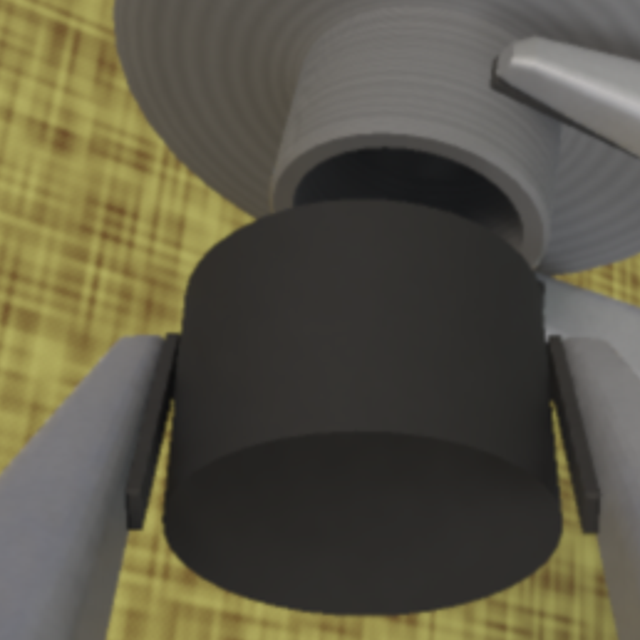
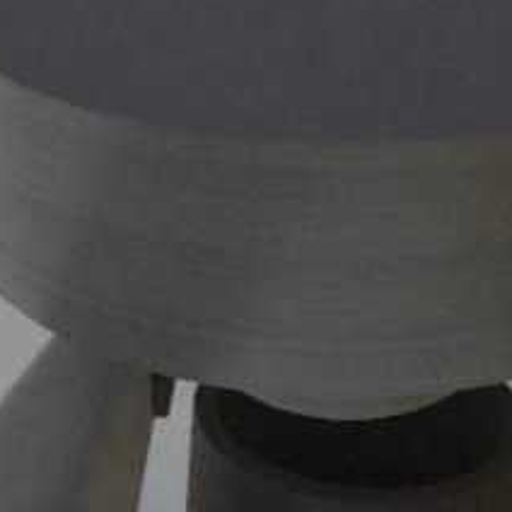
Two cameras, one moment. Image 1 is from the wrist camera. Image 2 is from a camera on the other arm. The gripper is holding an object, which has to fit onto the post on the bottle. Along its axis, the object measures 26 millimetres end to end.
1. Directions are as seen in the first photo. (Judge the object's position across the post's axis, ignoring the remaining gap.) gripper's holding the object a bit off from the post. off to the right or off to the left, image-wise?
to the left
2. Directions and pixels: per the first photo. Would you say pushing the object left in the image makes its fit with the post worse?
Yes
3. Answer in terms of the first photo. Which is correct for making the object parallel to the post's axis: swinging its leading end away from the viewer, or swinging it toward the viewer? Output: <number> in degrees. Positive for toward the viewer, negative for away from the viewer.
1
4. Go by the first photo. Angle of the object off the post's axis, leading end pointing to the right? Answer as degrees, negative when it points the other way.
-9
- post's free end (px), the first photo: (406, 223)
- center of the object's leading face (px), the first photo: (363, 308)
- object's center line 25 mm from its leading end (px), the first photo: (362, 527)
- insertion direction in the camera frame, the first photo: [0.18, -0.72, 0.67]
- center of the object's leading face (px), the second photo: (362, 404)
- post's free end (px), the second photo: (349, 328)
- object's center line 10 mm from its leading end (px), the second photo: (354, 483)
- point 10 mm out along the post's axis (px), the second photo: (349, 404)
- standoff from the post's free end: 12 mm
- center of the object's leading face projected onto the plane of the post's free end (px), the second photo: (362, 314)
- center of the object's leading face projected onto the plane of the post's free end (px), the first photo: (381, 220)
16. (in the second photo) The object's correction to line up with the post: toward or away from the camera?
Toward
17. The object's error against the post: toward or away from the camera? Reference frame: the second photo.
Away
